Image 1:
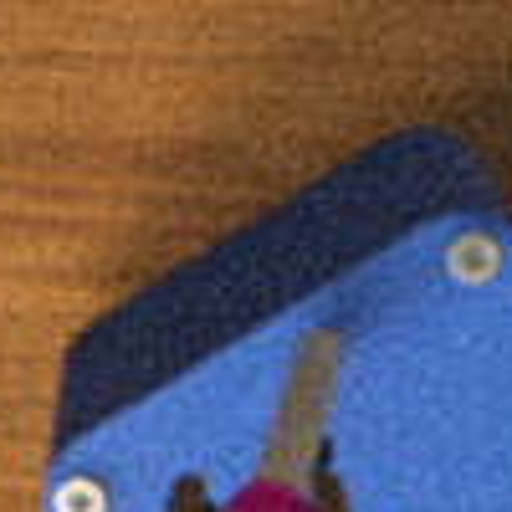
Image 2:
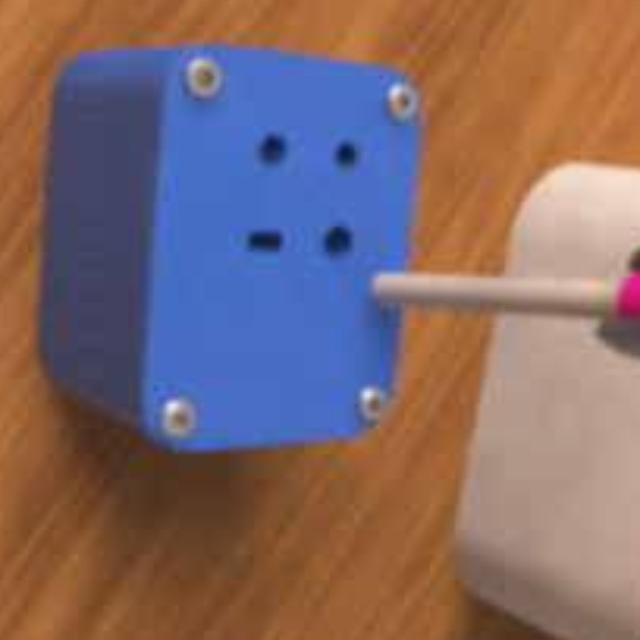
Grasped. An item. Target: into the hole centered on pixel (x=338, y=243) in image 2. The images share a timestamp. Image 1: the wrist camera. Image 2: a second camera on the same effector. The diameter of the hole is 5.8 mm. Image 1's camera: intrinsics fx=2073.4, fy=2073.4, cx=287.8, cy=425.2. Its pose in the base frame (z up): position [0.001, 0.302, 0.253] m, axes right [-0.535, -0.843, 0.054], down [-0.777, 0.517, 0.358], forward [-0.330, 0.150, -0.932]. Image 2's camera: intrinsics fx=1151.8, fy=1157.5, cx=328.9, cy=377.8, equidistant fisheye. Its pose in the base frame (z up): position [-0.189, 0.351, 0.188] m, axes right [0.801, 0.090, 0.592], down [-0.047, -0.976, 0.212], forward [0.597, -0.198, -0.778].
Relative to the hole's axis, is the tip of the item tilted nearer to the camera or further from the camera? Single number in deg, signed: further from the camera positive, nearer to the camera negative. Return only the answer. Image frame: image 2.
-5

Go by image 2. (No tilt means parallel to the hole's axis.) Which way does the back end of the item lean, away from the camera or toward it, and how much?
Away from the camera, 5 degrees.

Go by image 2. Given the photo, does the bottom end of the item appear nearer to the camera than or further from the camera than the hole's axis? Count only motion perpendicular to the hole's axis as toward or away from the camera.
further

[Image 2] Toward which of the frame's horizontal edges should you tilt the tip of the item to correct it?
Toward the top edge
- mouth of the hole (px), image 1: [307, 452]
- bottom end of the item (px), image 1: [318, 350]
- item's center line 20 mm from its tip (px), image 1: [300, 412]
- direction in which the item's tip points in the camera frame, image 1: [0.10, -0.34, 0.94]
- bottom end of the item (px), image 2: [381, 289]
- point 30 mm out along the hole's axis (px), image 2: [466, 270]
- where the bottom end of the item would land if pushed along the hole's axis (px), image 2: [379, 289]
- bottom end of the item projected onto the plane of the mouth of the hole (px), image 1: [318, 349]

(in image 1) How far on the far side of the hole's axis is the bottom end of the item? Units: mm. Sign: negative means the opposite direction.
-11.5

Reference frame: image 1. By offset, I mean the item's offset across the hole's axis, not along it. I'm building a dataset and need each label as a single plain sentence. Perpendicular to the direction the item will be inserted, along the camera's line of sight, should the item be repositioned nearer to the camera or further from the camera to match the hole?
It should be repositioned further from the camera.
